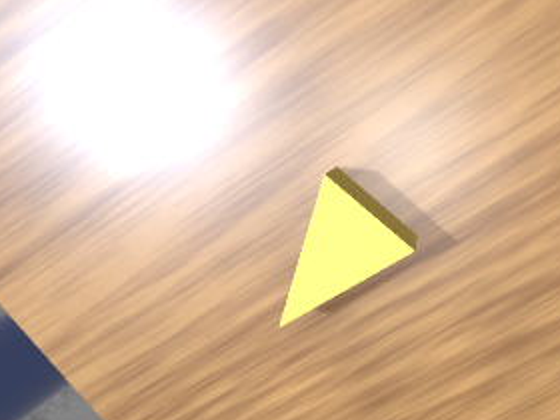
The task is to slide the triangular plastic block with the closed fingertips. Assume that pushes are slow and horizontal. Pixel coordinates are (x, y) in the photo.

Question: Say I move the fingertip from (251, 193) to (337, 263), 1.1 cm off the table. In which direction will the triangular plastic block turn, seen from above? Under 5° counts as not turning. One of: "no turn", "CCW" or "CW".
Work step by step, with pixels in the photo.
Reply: In the photo, it goes mostly right.
The center of mass is at (344, 244).
The push's line passes below the center of mass.
Pushing right, below the center of mass, turns it counterclockwise.
Answer: CCW
